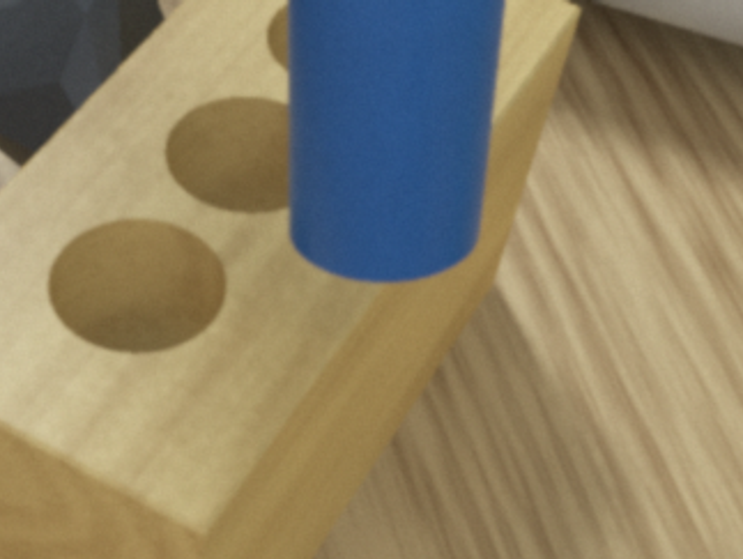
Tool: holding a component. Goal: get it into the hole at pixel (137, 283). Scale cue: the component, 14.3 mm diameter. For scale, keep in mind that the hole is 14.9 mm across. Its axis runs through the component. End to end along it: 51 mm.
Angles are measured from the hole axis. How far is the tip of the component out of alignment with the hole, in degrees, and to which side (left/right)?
5.7 degrees, right

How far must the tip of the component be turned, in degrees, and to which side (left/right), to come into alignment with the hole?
5.7 degrees, left

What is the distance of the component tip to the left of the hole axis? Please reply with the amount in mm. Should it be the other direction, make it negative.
-19

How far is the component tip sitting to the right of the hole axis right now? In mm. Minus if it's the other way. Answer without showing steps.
19

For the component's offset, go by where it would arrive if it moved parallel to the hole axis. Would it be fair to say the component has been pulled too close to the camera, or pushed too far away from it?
pulled

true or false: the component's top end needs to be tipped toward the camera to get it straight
true

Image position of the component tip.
[383, 233]

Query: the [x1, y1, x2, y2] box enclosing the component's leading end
[288, 184, 479, 286]

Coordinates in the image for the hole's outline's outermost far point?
[147, 218]

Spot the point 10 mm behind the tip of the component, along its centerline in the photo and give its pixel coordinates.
[389, 109]

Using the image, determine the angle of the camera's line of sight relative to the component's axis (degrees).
58.0

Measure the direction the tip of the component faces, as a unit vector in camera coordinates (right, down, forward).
[0.07, 0.70, 0.71]

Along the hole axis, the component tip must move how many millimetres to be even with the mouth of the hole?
9 mm

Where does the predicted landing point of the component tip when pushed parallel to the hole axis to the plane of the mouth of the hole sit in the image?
[366, 314]

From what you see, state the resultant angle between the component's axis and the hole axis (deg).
14.5
